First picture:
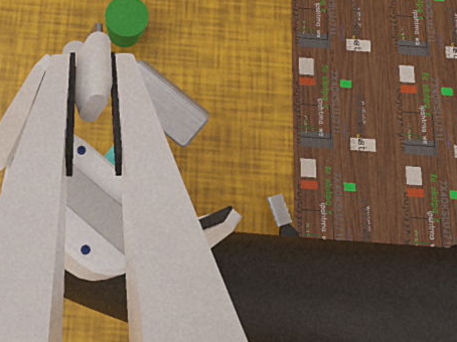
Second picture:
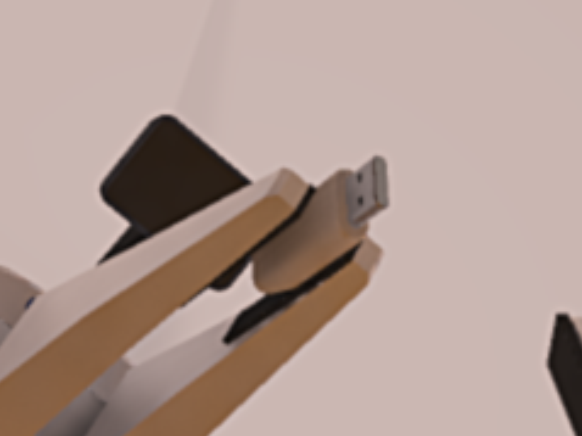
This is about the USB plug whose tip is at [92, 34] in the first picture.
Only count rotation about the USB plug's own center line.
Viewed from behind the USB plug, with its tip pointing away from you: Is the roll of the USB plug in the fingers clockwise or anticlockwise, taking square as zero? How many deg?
Clockwise, 30°

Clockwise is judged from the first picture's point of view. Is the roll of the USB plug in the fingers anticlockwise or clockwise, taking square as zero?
Clockwise

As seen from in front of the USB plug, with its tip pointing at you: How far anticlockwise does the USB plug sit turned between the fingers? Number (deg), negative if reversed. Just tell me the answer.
30

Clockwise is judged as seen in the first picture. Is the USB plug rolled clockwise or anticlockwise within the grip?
Clockwise
